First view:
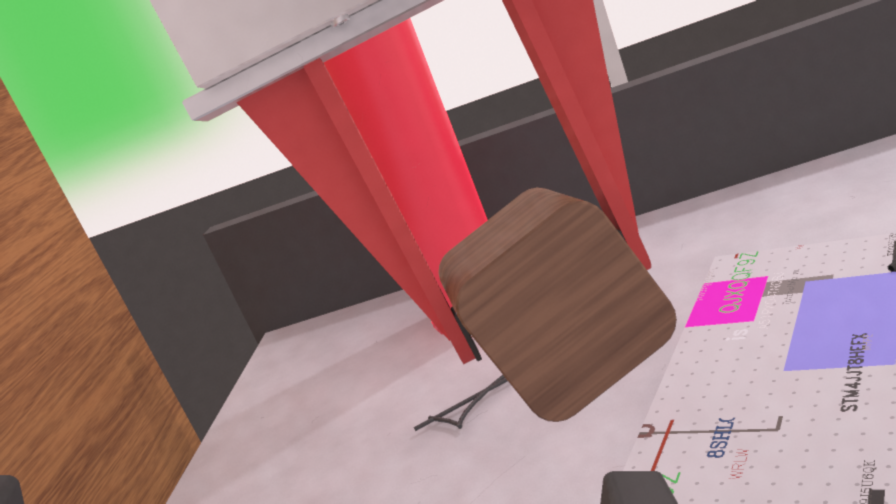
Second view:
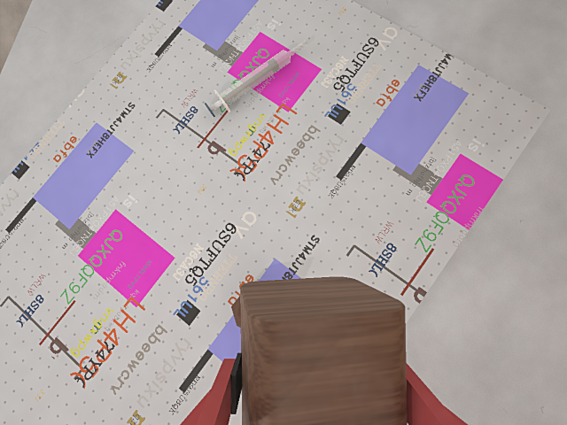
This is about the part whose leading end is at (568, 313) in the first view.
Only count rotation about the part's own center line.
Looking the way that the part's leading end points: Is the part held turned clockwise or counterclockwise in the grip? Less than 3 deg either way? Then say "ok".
Clockwise
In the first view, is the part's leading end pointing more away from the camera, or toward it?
Toward
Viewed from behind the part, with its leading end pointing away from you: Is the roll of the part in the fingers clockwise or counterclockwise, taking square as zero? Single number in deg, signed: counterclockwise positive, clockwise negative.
-11
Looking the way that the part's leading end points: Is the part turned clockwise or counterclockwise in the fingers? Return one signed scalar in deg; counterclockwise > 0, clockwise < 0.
-11
